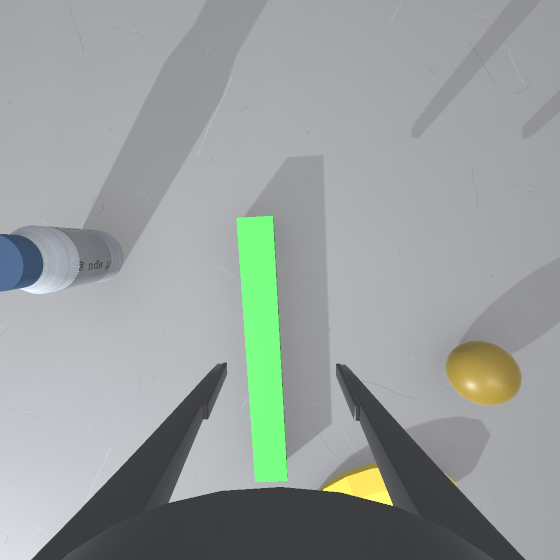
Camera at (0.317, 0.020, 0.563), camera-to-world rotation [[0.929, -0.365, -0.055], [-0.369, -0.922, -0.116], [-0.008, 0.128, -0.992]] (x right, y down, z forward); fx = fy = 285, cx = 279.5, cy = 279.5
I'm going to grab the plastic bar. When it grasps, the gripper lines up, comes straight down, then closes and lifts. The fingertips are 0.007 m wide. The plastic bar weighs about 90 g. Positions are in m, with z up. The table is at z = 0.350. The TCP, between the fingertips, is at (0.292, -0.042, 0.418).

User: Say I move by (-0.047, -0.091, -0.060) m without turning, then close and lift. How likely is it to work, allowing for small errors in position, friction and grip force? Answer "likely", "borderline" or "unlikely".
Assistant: likely

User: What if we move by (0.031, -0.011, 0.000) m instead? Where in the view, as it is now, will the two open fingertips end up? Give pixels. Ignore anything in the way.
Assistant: (288, 365) and (397, 366)

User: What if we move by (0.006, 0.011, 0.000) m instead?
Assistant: (230, 345) and (339, 346)

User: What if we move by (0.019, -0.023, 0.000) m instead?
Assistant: (275, 393) and (382, 394)

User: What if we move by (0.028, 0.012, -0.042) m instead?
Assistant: (270, 310) and (356, 310)

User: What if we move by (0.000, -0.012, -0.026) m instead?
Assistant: (242, 367) and (334, 368)

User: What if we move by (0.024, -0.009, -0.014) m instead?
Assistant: (275, 356) and (375, 357)
